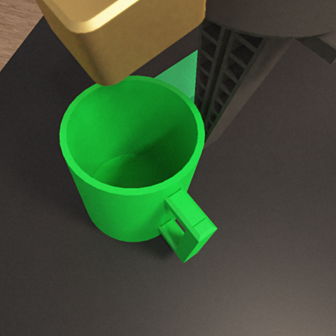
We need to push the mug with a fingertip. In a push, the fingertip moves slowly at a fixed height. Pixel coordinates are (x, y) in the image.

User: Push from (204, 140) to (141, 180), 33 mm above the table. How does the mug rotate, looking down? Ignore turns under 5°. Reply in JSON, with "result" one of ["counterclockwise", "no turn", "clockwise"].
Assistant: {"result": "no turn"}

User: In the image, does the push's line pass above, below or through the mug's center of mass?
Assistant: Through it

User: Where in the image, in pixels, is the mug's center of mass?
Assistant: (137, 178)
